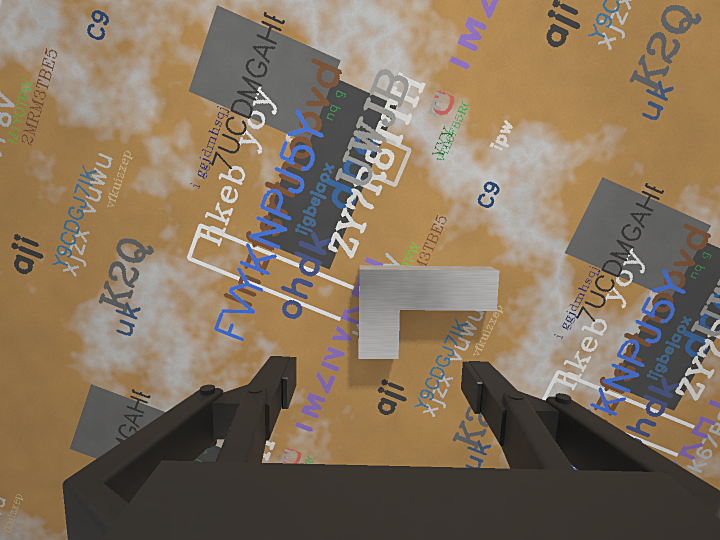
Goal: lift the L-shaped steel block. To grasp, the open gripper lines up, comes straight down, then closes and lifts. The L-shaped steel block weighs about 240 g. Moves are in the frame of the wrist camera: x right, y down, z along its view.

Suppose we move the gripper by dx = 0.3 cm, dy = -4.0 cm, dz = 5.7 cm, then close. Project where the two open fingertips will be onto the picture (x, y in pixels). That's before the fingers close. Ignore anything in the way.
(319, 272) and (441, 275)

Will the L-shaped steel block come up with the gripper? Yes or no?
No

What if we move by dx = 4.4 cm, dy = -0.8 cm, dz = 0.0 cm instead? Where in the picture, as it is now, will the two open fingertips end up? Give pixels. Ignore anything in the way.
(403, 350) and (568, 354)

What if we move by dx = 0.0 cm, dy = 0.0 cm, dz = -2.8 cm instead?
(284, 391) and (481, 396)
